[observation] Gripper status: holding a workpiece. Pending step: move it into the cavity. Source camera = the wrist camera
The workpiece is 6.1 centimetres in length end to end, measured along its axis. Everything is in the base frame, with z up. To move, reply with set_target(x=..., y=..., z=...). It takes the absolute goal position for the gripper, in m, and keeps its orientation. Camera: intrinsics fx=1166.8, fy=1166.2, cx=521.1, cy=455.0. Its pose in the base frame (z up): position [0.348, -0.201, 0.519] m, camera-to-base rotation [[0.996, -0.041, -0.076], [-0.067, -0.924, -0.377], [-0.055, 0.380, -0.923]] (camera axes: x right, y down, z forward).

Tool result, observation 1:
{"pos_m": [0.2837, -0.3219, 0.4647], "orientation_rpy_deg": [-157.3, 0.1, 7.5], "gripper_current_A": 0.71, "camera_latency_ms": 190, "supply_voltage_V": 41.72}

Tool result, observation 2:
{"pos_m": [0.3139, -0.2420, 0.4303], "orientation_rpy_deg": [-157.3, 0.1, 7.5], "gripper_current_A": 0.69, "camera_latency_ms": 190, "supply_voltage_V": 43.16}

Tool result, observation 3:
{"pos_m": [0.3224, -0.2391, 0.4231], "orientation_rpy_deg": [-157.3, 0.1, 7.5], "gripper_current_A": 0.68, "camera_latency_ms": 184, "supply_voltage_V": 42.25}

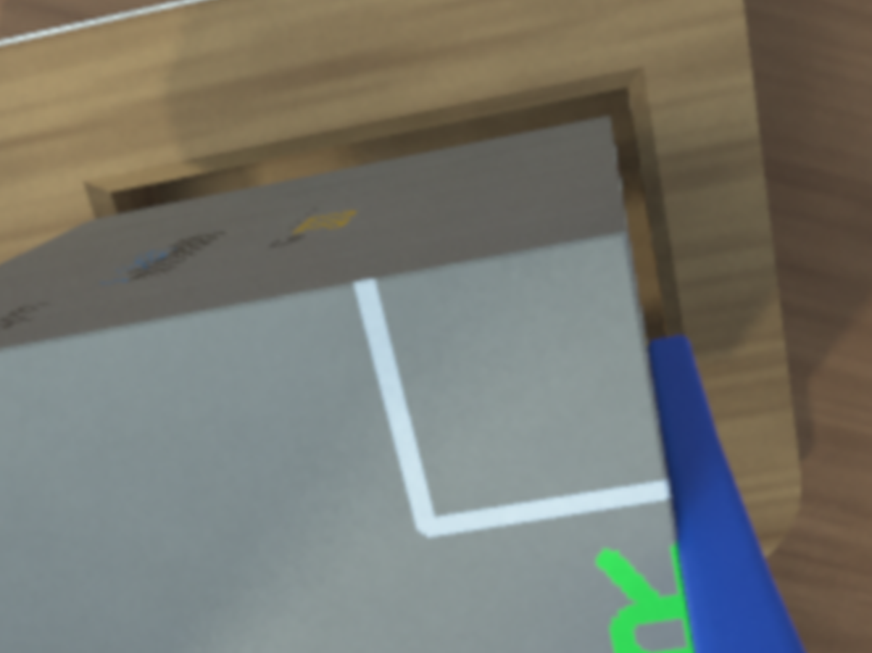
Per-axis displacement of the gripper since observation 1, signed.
[0.0387, 0.0828, -0.0416]
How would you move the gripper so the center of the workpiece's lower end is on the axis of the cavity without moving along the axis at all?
set_target(x=0.3229, y=-0.2396, z=0.4231)
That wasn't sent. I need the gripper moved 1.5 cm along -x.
set_target(x=0.3074, y=-0.2391, z=0.4231)
